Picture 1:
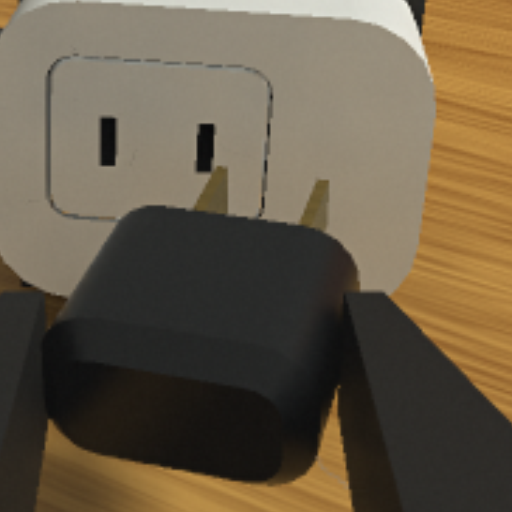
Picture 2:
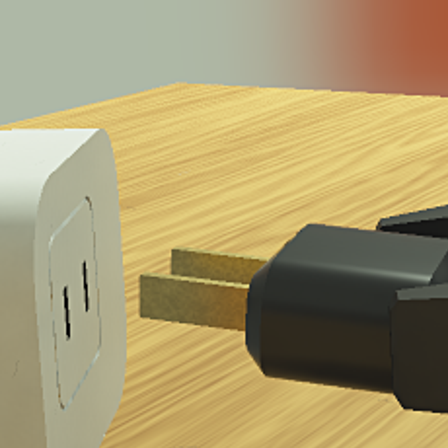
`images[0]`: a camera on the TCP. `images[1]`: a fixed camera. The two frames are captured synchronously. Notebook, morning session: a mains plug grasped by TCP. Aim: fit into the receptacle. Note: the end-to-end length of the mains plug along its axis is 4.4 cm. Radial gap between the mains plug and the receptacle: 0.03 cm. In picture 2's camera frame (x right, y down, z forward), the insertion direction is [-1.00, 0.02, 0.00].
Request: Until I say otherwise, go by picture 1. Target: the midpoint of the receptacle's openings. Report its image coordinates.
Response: (156, 145)

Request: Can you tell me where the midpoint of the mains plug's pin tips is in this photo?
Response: (272, 193)

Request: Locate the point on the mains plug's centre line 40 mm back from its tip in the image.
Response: (179, 394)

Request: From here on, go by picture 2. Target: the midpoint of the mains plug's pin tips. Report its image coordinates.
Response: (156, 280)

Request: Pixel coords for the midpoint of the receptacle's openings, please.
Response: (76, 299)

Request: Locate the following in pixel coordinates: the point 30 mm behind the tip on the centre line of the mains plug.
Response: (360, 306)

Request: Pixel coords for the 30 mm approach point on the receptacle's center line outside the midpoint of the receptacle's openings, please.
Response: (302, 295)

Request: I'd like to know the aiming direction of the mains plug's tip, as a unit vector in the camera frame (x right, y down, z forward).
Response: [-0.98, -0.12, 0.18]

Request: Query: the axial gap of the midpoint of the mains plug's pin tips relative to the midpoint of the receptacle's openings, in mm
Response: 8.2 mm

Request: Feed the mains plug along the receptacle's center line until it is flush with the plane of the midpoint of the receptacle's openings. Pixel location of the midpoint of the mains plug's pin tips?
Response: (98, 281)

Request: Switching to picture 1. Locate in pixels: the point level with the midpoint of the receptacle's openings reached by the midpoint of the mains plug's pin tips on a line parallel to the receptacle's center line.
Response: (273, 165)

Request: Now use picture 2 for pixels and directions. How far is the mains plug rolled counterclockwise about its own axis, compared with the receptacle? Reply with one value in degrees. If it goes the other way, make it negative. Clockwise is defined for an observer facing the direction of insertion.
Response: 3

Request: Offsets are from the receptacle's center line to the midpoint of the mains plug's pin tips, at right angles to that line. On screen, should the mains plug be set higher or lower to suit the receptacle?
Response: lower

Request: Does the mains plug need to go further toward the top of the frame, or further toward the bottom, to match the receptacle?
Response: Further toward the bottom

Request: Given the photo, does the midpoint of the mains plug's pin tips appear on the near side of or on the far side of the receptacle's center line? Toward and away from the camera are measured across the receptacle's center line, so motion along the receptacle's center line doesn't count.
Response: Far side

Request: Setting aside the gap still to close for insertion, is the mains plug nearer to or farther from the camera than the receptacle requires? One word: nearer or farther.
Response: farther

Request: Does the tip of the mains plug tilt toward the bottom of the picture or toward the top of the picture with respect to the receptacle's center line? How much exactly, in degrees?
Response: Up, 8 degrees

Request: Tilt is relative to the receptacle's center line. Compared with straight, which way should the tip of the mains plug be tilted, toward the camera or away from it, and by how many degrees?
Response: Toward the camera, 11°

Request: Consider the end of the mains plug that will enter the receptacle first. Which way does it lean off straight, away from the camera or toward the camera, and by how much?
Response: Away from the camera, 11°
